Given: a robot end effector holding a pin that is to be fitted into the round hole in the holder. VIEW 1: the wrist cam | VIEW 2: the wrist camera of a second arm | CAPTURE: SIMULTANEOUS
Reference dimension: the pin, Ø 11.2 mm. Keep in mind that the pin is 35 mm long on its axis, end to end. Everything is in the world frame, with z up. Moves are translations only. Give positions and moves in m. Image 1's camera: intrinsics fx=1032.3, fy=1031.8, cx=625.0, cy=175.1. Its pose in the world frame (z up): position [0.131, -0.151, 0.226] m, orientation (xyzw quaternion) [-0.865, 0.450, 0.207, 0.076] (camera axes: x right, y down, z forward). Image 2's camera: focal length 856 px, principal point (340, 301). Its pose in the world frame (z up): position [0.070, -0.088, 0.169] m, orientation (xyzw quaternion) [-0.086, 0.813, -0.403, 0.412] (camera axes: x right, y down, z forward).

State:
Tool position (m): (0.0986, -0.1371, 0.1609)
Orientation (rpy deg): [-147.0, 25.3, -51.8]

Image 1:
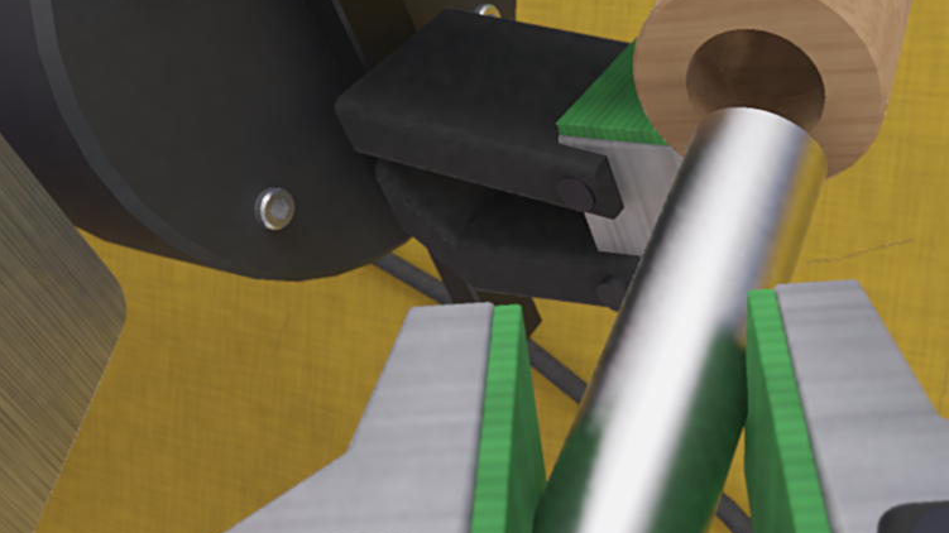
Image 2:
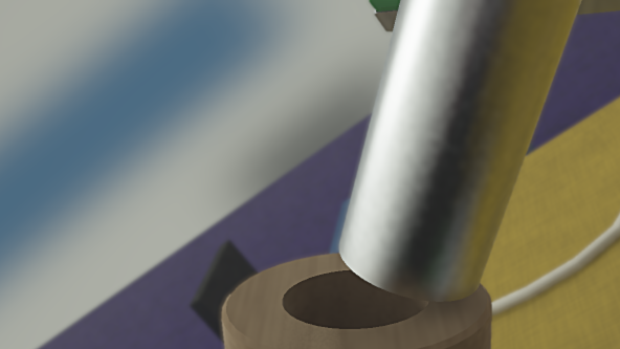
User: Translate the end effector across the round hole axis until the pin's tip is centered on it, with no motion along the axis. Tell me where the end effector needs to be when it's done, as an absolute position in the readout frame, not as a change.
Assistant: (0.1013, -0.1348, 0.1633)
